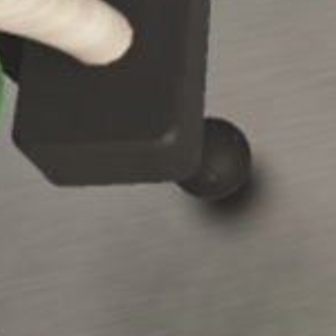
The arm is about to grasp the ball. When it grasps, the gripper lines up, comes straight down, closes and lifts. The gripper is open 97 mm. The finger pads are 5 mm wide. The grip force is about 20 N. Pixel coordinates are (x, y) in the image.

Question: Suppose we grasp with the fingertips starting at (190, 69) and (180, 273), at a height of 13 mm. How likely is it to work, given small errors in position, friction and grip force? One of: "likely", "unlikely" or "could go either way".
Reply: could go either way
